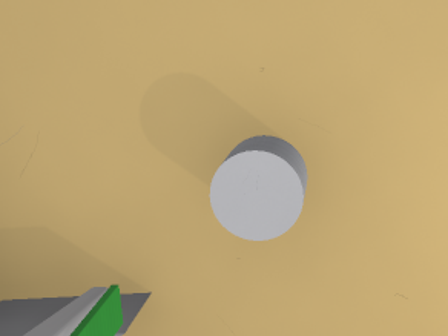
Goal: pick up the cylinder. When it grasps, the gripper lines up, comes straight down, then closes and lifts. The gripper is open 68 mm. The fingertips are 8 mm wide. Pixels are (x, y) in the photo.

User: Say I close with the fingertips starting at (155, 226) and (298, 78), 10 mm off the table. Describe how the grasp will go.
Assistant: It slips out as the fingers close.
